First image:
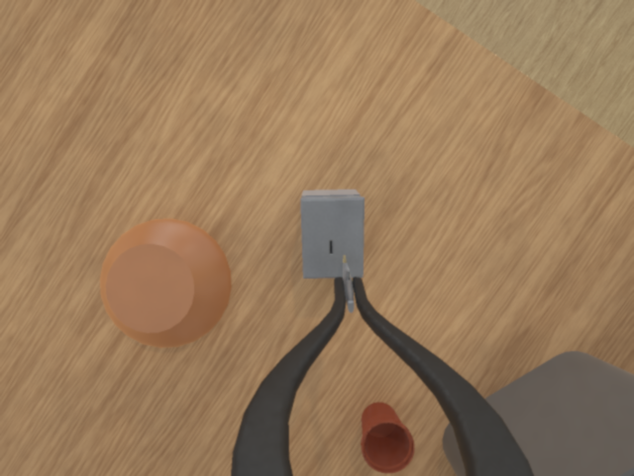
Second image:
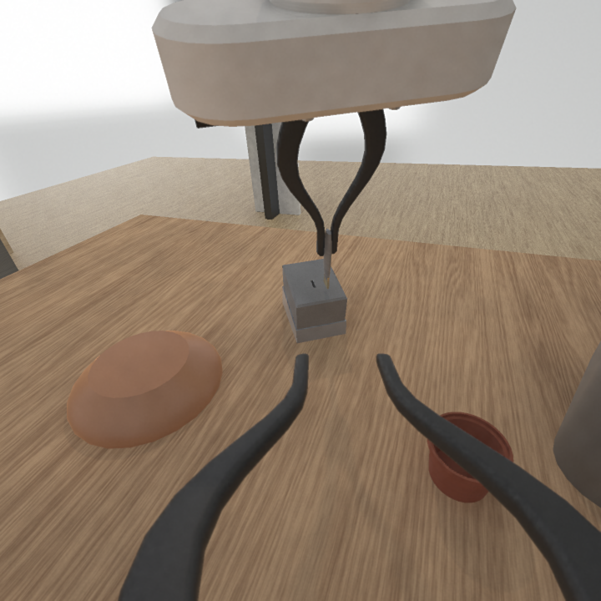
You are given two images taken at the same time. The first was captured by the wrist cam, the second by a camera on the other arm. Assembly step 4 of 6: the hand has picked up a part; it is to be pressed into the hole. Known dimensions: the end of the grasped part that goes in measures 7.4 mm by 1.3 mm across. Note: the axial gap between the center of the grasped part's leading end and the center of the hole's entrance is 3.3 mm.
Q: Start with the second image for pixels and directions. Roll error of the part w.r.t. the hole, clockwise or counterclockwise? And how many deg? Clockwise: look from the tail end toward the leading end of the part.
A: Counterclockwise, 2.3°
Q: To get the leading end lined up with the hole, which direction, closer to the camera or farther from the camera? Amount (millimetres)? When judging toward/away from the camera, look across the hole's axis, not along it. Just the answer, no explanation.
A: Farther, 5 mm
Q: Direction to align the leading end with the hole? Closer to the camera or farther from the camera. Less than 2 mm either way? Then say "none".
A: Farther
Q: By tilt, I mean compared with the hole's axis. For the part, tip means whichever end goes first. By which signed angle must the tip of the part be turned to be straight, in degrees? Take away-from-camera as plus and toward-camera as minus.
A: -5.5°
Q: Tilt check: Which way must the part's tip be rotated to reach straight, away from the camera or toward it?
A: The tip must be rotated 5.5° toward the camera.
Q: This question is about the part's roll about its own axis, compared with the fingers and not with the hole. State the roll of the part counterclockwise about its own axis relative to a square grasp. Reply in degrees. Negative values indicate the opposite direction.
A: 2.2
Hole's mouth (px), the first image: [331, 247]
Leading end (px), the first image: [344, 261]
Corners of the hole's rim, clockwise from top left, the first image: [329, 240], [332, 240], [332, 253], [330, 253]
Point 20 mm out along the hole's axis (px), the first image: [333, 257]
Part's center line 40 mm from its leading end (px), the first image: [349, 299]
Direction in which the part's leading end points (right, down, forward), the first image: [0.05, -0.29, 0.96]
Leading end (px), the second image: [326, 285]
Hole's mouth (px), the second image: [313, 283]
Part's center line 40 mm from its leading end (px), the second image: [328, 238]
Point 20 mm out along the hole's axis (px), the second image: [313, 260]
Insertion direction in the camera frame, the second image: [0.01, 0.72, 0.69]
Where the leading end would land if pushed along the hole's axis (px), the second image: [326, 288]
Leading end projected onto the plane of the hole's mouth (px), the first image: [343, 259]
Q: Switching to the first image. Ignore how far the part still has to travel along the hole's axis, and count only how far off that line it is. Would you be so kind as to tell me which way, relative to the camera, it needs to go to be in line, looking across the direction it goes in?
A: Toward the camera
